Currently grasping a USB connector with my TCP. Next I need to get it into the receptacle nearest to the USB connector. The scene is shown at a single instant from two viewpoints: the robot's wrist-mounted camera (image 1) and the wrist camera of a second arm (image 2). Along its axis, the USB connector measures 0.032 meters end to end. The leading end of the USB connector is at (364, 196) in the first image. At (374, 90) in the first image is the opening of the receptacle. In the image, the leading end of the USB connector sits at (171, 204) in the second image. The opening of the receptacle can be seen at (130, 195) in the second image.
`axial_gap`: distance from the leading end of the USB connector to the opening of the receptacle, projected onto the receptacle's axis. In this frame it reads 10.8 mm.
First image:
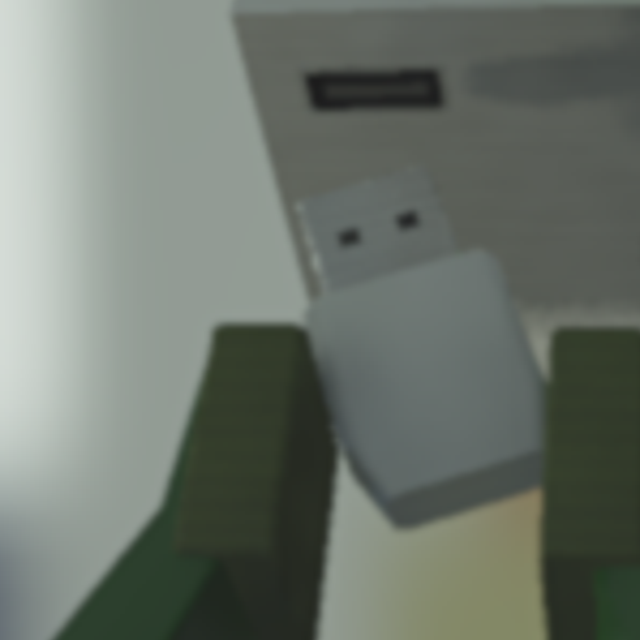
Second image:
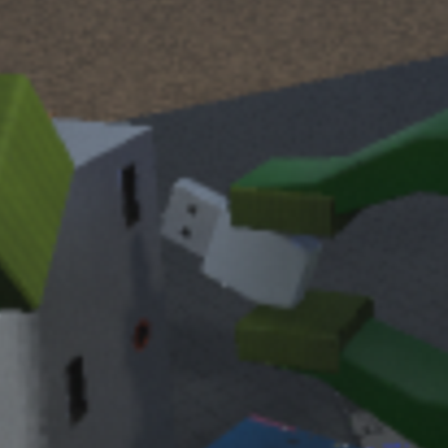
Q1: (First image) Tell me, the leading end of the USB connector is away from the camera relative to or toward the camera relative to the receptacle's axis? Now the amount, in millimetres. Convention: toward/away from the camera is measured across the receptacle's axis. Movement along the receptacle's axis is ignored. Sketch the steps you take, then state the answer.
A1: The first image: leading end at (364, 196), receptacle at (374, 90)
The second image: leading end at (171, 204), receptacle at (130, 195)
Let g be the gap along the axis, d the offset away from the first image's camera, and s the offset to the right in the first image
s ≈ 0.5 mm
In the first image it looks 9.6 mm out along the axis: 0.72 g + 0.69 d = 9.6
In the second image it looks 8.1 mm out along the axis: 0.86 g - 0.5 d + 0.08 s = 8.1
Solving: g = 10.9 mm, d = 2.6 mm
Answer: 2.6 mm away

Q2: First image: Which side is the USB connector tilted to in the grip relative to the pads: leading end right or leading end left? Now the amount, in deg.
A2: 21 degrees left

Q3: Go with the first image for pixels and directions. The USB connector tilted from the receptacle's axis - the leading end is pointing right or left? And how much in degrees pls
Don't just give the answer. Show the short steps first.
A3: Leading end at (364, 196)
30 mm back along its center line: (464, 474)
If it were straight, that would be at (326, 484)
The difference has a component of 135.8 px right
At about 12.5 px/mm, that's 135.8 / 12.5 = 10.9 mm
Its rear end leans asin(10.9 / 30) = 21° that way, so its leading end points left
Answer: 21 degrees left

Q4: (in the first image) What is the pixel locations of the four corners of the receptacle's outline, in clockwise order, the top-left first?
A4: (302, 72), (439, 68), (445, 108), (311, 111)

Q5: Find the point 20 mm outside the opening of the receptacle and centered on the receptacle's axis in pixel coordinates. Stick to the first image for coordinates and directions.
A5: (349, 258)

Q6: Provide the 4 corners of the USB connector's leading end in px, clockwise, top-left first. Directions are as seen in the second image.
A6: (173, 182), (185, 176), (169, 226), (157, 233)

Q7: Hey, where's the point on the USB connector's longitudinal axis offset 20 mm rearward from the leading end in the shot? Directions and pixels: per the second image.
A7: (255, 250)

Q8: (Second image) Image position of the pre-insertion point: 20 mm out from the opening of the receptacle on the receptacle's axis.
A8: (219, 205)

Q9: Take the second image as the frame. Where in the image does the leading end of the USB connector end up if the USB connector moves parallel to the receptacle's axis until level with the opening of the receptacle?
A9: (123, 199)

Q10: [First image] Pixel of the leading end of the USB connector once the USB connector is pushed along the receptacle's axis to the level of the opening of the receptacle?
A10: (377, 109)
